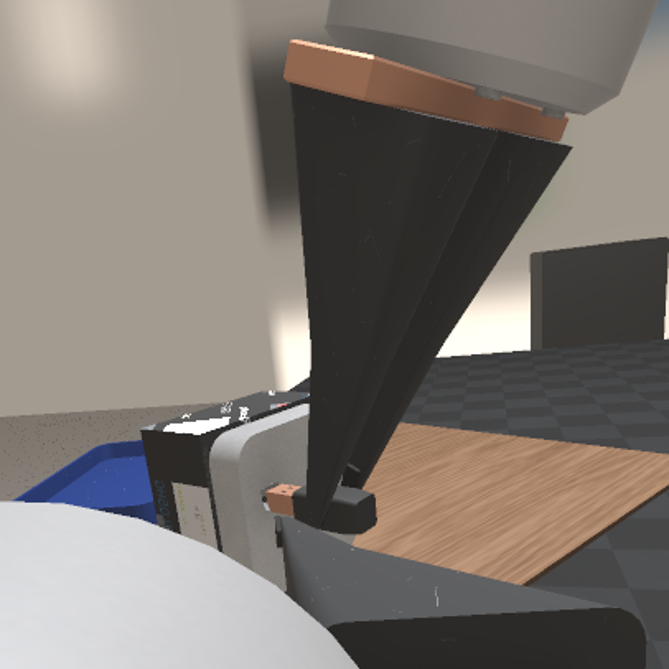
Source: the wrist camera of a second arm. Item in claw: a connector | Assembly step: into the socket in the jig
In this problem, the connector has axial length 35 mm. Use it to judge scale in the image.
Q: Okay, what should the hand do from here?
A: It's lined up and straight, so push it straight in.

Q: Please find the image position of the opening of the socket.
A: [271, 497]

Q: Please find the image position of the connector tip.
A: [274, 498]

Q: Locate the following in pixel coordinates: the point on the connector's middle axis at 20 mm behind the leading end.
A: [324, 506]

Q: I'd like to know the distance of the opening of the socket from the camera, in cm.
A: 20.5 cm

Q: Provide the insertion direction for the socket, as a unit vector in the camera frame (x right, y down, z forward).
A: [-0.75, -0.10, 0.65]

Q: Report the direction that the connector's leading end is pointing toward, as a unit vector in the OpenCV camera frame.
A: [-0.75, -0.10, 0.65]

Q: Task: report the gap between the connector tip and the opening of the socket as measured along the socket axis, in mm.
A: 2

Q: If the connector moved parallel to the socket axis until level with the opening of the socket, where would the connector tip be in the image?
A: [271, 497]
